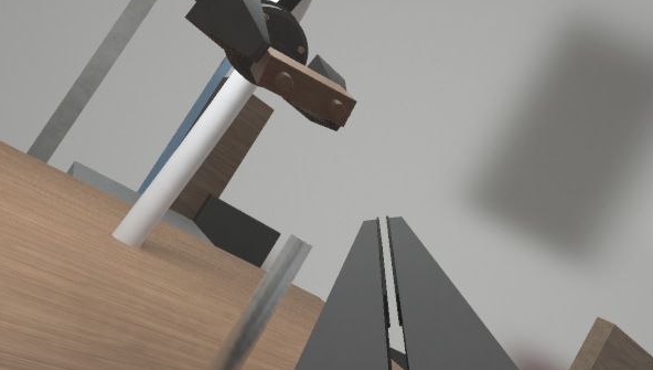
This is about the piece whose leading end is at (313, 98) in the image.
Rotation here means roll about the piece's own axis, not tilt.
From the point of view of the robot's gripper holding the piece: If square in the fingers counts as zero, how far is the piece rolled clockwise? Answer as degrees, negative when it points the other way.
+14

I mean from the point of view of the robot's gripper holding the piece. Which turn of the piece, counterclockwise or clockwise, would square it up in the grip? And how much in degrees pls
14 deg counterclockwise

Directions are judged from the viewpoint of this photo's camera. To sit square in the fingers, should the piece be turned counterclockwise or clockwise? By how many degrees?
14 deg clockwise

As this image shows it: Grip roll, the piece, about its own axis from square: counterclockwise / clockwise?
Counterclockwise
